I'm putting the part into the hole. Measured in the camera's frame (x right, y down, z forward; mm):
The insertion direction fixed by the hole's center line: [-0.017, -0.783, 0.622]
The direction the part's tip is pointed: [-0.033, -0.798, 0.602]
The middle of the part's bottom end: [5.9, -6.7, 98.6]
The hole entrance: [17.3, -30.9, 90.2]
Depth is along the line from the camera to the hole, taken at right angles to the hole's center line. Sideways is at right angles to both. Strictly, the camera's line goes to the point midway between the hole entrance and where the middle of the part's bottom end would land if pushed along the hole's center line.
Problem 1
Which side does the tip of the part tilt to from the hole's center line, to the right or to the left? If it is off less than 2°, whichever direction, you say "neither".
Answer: neither

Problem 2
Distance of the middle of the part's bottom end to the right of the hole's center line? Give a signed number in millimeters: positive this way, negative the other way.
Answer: -15.8

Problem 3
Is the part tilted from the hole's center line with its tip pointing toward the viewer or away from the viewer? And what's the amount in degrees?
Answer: 2° toward

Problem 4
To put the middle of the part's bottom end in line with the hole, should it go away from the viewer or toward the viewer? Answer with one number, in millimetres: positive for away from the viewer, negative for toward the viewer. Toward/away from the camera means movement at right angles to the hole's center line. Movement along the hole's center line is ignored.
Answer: -18.8
